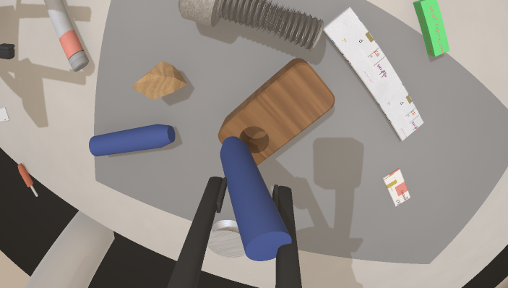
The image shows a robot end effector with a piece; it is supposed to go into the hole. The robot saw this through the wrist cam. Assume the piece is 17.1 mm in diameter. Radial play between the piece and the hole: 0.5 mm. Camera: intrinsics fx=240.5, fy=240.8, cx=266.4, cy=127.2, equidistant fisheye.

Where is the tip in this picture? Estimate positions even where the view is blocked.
[231, 144]
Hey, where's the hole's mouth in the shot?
[254, 140]
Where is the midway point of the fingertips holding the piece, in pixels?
[250, 185]
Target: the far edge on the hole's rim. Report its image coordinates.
[250, 152]
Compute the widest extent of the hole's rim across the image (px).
30 px
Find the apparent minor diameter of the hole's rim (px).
27 px
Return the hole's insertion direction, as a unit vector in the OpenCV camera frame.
[0.02, -0.40, 0.92]
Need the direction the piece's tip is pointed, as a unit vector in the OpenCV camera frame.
[-0.28, -0.41, 0.87]
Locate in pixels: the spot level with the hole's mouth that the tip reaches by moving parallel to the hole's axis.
[232, 143]
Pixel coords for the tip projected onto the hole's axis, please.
[253, 141]
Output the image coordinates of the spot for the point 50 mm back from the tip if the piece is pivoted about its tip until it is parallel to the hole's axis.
[215, 199]
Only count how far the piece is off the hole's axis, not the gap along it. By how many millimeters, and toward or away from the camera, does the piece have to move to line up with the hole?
5.6 mm toward the camera.
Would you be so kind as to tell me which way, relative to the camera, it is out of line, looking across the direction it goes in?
Away from the camera
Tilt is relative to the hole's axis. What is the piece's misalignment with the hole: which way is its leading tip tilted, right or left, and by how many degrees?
Left, 17 degrees
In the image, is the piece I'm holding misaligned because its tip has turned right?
No
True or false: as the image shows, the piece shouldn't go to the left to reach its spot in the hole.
True
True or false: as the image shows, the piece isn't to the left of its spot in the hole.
False
